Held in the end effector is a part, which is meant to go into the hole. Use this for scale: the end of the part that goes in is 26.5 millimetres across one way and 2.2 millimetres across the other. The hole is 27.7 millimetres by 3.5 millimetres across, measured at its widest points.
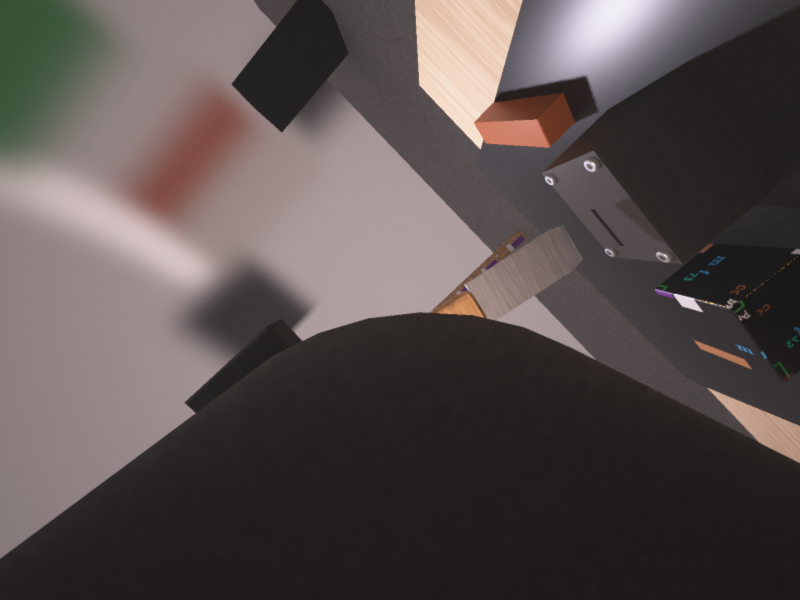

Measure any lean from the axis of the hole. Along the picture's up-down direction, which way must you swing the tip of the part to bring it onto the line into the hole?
Upward

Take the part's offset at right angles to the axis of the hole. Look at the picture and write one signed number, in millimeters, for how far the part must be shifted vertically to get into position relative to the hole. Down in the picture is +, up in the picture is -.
+7 mm

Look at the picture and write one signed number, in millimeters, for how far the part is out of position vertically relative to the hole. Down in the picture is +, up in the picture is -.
-7 mm

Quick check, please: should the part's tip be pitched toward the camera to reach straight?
Yes

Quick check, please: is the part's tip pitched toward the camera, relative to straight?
No

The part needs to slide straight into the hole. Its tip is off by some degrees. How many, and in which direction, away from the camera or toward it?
11 degrees, away from the camera.

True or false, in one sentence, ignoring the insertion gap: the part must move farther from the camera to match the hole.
True, it must move farther from the camera.

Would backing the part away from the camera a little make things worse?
No

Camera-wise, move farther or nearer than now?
Farther

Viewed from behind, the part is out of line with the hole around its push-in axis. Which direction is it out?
Counterclockwise

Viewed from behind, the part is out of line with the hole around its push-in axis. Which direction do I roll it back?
Clockwise
